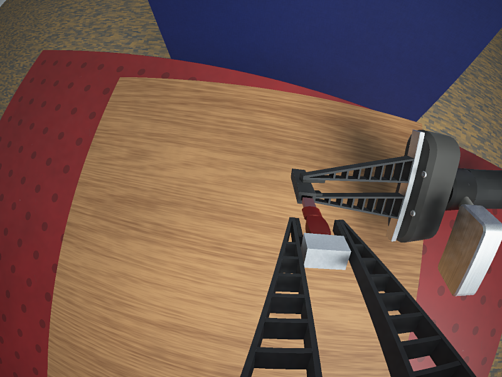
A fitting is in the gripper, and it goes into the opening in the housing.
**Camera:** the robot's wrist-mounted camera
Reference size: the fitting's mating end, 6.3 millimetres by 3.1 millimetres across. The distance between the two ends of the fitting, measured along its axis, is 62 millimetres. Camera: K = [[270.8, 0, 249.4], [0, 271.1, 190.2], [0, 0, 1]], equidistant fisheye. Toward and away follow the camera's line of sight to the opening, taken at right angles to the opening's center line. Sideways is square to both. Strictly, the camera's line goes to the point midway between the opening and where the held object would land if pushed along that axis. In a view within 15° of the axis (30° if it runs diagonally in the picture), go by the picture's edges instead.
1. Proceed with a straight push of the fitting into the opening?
Yes. It's lined up and straight, so push it straight in.
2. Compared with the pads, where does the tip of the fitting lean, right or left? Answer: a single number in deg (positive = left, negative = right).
0.0
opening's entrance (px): (306, 198)
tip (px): (307, 199)
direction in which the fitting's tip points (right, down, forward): [0.06, -0.35, 0.94]
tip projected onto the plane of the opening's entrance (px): (306, 198)
